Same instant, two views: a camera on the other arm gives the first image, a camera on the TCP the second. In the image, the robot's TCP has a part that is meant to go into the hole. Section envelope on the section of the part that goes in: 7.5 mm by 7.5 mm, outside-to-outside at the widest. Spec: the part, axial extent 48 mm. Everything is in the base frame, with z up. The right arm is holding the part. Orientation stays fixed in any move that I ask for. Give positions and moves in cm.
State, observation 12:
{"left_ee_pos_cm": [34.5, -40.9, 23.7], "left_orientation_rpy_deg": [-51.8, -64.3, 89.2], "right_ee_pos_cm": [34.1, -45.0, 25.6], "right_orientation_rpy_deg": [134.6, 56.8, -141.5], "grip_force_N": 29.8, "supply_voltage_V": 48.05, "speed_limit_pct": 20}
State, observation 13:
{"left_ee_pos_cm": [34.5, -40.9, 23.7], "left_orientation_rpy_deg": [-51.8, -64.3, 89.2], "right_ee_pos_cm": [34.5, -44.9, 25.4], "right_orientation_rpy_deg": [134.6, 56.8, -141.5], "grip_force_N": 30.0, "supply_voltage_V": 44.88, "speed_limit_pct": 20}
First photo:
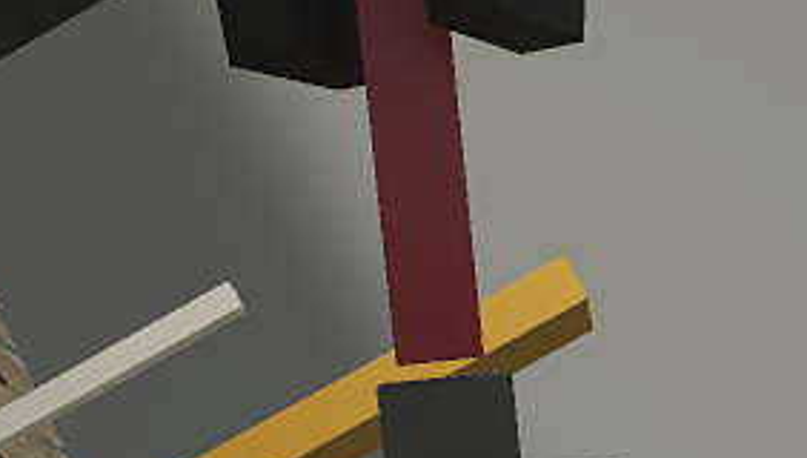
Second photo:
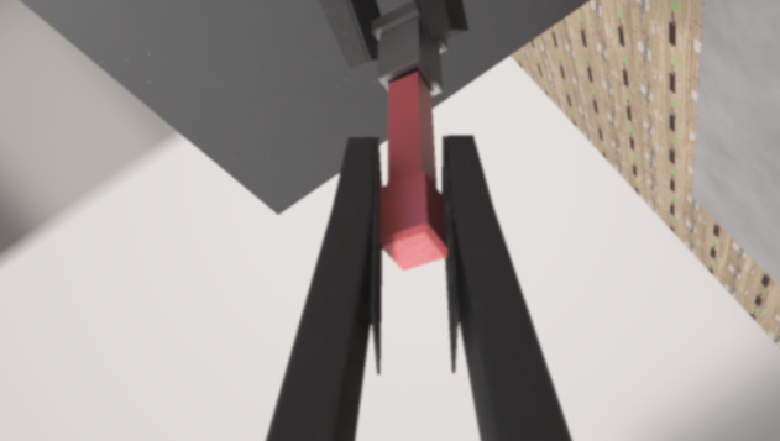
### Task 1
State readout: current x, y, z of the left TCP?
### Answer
[34.5, -40.9, 23.7]
